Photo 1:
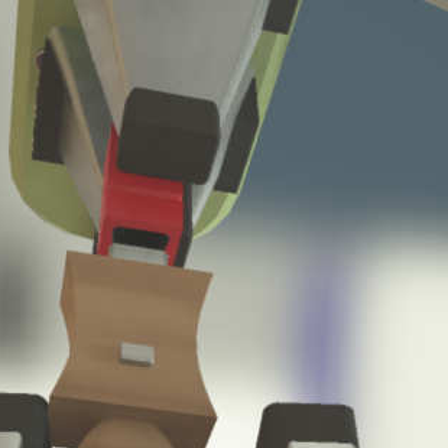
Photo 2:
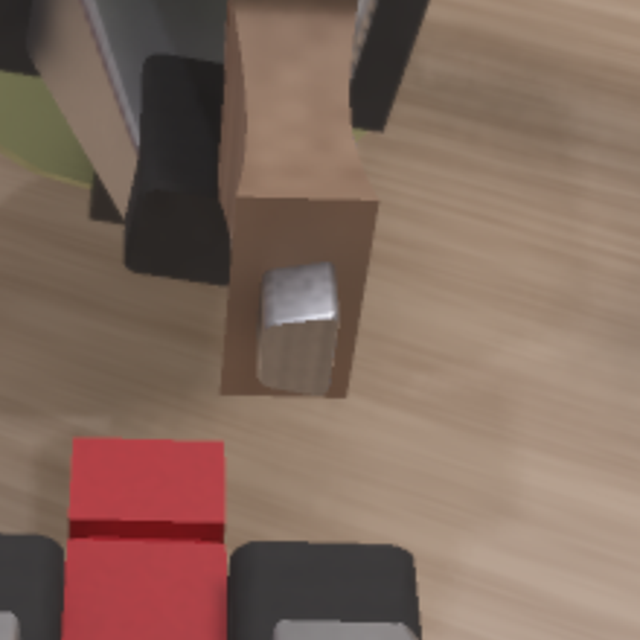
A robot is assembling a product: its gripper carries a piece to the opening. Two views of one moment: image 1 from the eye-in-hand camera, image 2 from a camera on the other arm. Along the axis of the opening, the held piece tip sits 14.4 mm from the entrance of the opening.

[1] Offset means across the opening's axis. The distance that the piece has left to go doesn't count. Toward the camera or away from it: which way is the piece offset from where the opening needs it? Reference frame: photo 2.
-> Away
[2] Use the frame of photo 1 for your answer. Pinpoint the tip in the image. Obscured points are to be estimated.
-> (136, 260)
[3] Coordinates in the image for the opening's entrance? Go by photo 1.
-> (138, 245)
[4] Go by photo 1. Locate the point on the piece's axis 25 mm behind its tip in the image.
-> (128, 415)
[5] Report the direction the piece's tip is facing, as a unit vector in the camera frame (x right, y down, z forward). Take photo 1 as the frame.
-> [0.02, -0.80, 0.60]
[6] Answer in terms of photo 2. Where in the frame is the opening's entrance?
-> (146, 503)
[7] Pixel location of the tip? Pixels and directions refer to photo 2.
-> (297, 357)
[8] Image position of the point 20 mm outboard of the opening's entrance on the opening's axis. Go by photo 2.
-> (150, 276)
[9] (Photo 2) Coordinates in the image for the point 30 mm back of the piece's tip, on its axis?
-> (283, 77)
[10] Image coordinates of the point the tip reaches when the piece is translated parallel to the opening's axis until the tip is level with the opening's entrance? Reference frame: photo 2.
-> (306, 525)
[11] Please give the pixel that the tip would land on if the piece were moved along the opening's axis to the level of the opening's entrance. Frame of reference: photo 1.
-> (139, 189)
